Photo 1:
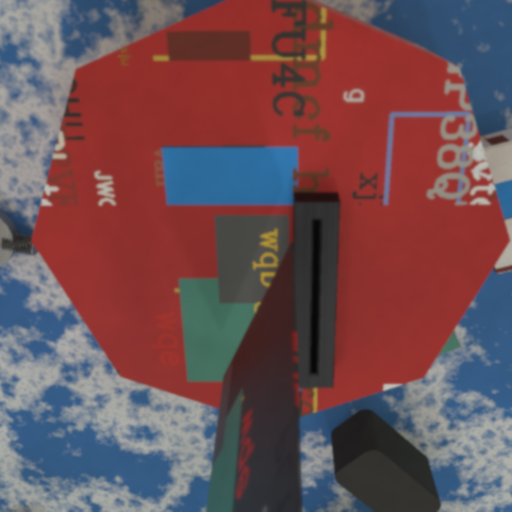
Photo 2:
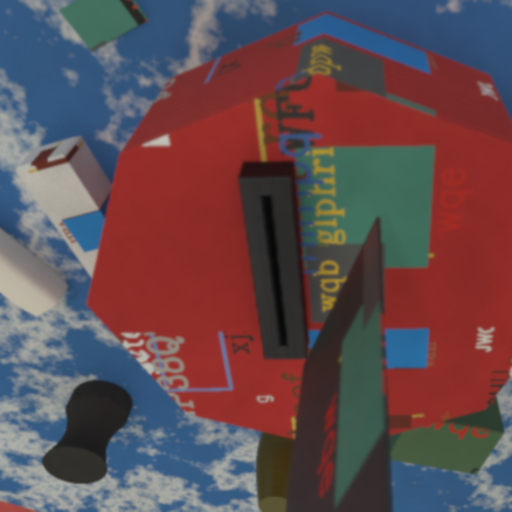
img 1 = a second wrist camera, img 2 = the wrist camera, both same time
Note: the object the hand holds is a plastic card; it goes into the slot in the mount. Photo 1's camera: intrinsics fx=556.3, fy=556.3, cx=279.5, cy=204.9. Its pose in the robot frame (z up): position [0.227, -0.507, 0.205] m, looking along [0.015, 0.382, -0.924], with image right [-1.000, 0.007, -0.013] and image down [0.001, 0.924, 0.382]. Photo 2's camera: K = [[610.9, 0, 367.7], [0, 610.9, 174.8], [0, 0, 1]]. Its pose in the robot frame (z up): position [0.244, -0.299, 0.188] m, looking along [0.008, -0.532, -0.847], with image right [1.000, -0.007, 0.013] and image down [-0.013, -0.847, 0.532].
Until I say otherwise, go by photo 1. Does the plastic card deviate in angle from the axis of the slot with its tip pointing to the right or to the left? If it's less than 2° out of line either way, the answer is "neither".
neither
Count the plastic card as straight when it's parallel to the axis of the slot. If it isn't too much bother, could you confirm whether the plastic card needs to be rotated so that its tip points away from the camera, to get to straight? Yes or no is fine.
Yes
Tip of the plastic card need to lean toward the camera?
No
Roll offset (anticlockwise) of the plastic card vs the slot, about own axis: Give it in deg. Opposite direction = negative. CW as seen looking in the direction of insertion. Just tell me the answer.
-23
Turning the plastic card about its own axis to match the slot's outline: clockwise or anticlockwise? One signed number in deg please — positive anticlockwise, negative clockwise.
23
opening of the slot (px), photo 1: (315, 302)
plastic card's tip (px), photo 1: (256, 314)
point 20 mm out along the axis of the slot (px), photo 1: (318, 342)
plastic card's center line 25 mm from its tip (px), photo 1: (251, 376)
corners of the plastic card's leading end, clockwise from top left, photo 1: (288, 245), (291, 246), (227, 374), (224, 373)
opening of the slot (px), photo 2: (275, 278)
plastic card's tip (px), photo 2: (339, 295)
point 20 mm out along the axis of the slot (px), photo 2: (266, 332)
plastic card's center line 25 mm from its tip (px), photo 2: (335, 363)
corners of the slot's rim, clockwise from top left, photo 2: (262, 198), (270, 197), (287, 346), (280, 346)
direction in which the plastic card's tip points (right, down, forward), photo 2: [-0.01, -0.46, 0.89]
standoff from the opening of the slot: 6.9 mm
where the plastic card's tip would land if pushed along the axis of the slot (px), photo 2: (339, 278)
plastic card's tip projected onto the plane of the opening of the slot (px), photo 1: (257, 301)
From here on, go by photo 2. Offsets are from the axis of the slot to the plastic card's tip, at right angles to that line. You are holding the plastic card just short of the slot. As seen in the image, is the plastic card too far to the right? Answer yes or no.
Yes
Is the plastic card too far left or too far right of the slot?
right
